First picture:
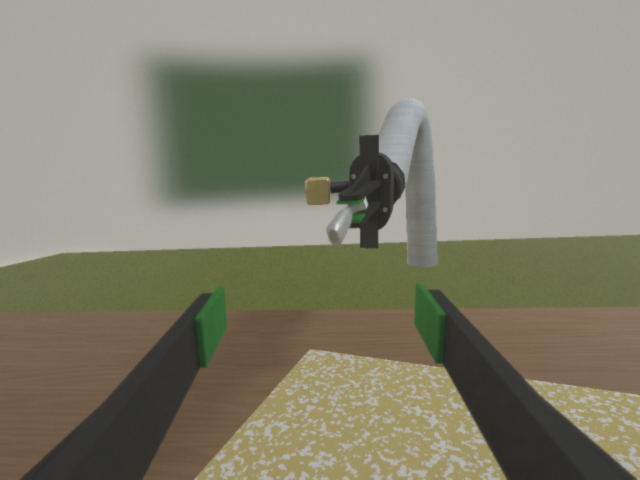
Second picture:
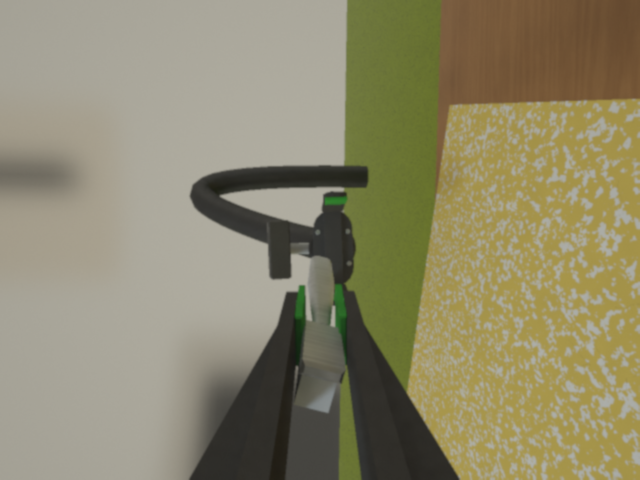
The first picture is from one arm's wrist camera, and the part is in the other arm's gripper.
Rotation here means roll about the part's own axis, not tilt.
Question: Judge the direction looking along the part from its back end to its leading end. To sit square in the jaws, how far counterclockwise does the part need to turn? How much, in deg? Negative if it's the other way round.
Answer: 16

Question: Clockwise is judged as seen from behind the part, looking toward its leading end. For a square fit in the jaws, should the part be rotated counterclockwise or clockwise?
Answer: counterclockwise
